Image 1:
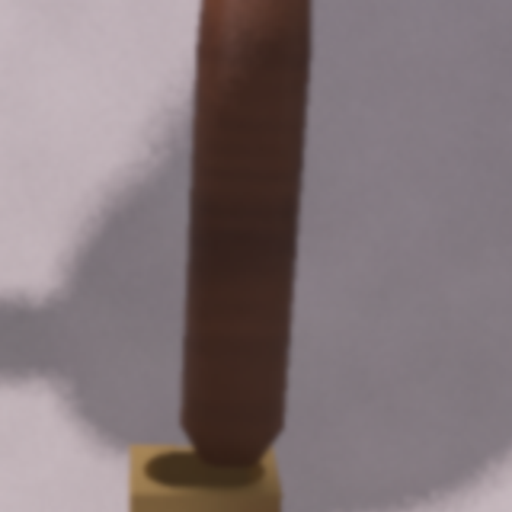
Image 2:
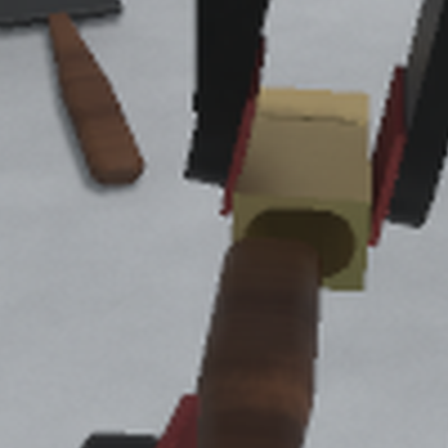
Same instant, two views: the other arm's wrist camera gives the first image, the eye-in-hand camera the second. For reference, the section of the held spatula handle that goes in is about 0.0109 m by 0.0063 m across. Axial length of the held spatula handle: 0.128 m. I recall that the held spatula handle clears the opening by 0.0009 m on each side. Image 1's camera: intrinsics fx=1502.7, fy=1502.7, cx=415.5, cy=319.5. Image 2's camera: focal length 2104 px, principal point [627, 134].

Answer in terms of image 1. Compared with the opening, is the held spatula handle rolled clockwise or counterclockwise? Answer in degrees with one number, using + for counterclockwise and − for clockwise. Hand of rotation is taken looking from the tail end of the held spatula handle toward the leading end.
-2
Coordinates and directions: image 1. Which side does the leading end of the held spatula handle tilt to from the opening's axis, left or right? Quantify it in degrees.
0°
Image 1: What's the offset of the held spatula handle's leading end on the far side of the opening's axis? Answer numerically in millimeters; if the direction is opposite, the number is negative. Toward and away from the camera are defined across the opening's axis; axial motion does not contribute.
2
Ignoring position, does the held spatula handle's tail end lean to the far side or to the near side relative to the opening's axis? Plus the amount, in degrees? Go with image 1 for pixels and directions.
0°
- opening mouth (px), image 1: [204, 469]
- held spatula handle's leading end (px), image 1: [230, 458]
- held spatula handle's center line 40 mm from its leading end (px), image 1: [252, 83]
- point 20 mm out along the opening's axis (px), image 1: [213, 290]
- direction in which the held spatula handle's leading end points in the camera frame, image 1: [-0.10, 0.92, 0.37]
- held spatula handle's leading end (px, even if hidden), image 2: [274, 254]
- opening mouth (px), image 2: [299, 243]
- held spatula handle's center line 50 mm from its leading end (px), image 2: [251, 423]
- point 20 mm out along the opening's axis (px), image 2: [294, 300]
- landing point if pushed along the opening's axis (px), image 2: [274, 253]
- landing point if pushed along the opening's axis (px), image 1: [230, 463]
